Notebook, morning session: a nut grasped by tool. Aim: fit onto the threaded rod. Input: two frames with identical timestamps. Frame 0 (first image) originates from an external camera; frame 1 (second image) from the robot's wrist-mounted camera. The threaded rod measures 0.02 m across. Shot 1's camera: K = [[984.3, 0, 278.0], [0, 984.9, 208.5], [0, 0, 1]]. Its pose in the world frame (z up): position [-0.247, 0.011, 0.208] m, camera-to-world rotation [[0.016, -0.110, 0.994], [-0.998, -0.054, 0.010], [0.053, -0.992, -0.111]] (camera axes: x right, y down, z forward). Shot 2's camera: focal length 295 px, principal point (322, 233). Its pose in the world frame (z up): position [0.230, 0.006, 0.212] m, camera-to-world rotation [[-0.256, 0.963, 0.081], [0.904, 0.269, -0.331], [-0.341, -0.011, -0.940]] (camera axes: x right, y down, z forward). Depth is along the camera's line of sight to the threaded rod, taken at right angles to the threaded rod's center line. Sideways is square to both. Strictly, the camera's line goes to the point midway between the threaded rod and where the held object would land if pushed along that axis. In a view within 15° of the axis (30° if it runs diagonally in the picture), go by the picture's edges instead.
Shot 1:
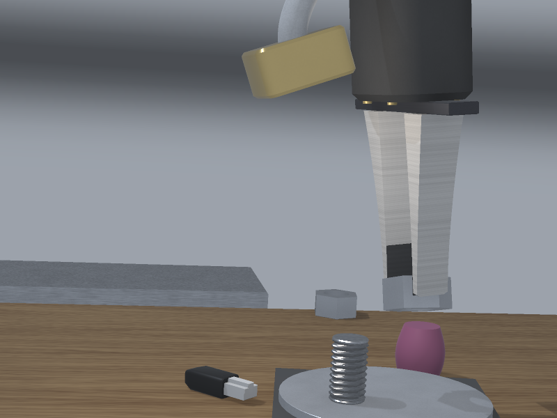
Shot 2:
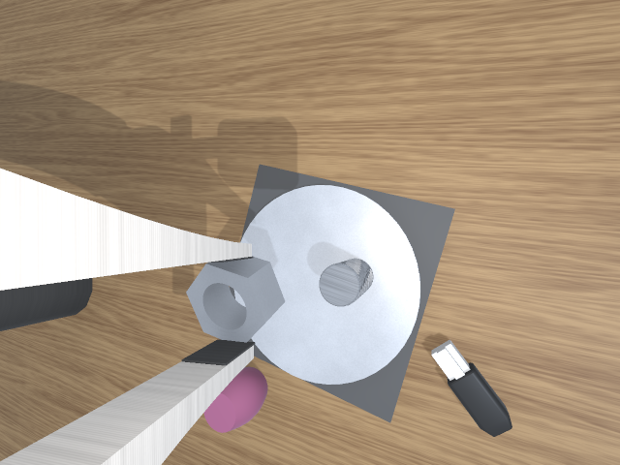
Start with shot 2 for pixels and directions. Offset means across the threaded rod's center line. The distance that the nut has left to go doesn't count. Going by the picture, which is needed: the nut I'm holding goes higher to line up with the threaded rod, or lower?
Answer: lower
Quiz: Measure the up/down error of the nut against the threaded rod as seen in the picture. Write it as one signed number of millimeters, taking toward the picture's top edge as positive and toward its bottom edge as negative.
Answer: +12.6 mm
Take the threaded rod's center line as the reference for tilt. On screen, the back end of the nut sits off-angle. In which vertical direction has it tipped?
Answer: Down
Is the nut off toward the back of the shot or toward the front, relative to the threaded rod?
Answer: Toward the back
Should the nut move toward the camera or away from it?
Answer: toward
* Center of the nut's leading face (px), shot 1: (417, 309)
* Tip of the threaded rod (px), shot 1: (350, 337)
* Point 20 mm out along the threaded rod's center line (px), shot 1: (352, 300)
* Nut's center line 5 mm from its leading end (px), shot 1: (417, 300)
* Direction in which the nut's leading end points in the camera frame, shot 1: [0.02, 0.99, -0.16]
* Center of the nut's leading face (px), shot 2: (248, 288)
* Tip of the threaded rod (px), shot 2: (338, 285)
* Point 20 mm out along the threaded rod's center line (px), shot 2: (323, 293)
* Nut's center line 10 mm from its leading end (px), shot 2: (234, 298)
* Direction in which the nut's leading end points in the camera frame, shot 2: [0.33, -0.27, 0.91]
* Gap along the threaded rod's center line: 14.5 mm
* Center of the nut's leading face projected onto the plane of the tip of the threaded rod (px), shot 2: (265, 283)
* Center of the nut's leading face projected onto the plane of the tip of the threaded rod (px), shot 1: (416, 336)
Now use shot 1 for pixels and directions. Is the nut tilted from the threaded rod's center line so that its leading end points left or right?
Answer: Right
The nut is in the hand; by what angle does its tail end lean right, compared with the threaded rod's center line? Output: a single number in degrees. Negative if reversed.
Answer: -6
